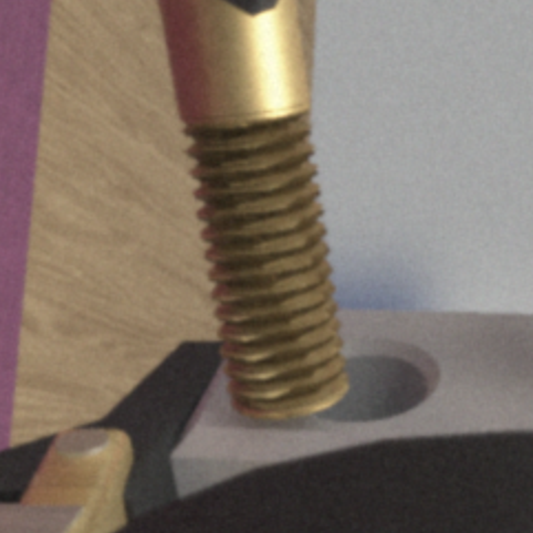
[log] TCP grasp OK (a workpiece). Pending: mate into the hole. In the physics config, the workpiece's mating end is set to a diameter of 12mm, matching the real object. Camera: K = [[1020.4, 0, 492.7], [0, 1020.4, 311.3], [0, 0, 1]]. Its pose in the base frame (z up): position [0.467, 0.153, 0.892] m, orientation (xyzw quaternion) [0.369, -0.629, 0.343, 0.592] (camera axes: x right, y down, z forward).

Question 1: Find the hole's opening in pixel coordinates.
(363, 377)
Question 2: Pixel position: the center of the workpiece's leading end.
(290, 396)
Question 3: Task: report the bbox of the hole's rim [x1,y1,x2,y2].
[299, 344, 427, 414]
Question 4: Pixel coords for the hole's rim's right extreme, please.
(426, 370)
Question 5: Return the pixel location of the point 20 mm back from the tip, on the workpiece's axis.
(259, 199)
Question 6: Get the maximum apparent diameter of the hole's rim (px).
128 px
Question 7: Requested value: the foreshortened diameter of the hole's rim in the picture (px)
69 px
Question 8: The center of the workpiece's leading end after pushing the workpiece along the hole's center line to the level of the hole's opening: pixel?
(292, 411)
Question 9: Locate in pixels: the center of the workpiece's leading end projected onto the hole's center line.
(362, 362)
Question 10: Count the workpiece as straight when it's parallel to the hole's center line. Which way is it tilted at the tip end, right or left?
right
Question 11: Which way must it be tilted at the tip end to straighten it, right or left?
left
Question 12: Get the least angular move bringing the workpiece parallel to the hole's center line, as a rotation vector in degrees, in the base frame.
[0, -5, 11]
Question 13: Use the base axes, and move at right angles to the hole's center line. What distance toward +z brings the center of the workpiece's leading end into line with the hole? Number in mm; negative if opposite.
6.0
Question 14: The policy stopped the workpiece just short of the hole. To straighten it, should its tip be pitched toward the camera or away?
Its tip should be pitched away from the camera.
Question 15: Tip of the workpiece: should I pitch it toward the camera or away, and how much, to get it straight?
Away, 11.6°
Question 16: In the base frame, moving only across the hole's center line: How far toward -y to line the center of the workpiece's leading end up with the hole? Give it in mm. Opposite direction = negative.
6.5
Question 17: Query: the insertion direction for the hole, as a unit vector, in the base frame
[-1.00, 0.00, -0.02]
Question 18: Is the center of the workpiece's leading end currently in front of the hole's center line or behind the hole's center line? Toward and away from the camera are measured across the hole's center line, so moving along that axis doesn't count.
in front
